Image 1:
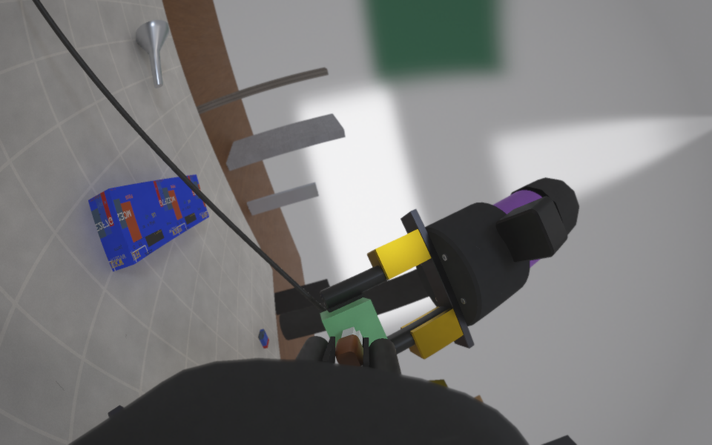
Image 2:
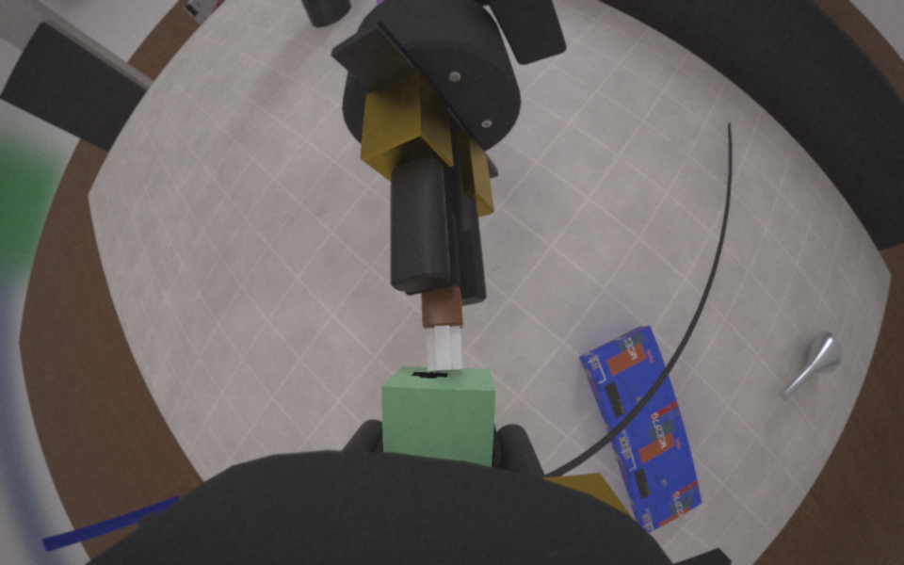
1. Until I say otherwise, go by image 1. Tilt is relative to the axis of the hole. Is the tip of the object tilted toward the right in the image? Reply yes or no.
yes
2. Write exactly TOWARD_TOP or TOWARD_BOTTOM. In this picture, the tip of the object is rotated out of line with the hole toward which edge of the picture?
TOWARD_TOP
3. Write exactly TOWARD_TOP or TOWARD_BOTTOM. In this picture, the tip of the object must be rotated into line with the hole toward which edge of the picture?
TOWARD_BOTTOM
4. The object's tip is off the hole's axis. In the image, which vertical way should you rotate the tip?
Down
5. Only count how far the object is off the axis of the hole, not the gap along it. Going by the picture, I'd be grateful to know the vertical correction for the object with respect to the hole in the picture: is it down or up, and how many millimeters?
Down, 4.9 mm
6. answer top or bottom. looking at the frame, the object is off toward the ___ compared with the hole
top
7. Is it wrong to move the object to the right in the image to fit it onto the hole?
No
